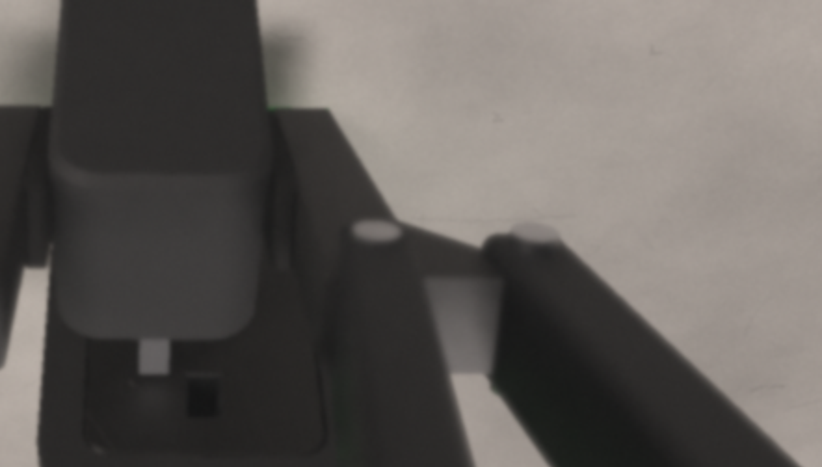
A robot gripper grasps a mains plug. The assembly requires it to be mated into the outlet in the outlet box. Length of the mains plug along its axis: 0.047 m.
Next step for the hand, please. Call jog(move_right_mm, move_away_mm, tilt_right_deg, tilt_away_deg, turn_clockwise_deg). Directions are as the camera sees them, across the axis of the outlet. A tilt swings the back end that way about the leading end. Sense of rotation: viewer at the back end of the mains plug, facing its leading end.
jog(7.4, -5.1, 0, 0, 0)

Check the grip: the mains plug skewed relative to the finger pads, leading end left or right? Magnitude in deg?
0.0 degrees

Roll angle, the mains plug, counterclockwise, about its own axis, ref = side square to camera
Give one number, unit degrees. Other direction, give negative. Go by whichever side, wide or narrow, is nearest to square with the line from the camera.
1.3

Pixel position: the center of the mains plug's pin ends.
[153, 298]

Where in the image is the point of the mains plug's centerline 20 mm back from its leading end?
[155, 204]

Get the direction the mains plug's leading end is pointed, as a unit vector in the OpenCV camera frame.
[-0.02, 0.70, 0.72]

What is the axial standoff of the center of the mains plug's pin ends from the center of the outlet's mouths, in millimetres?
1

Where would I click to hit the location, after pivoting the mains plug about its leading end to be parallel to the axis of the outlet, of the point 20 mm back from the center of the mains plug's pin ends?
[155, 204]

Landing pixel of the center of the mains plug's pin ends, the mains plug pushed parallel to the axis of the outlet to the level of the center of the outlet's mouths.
[153, 303]
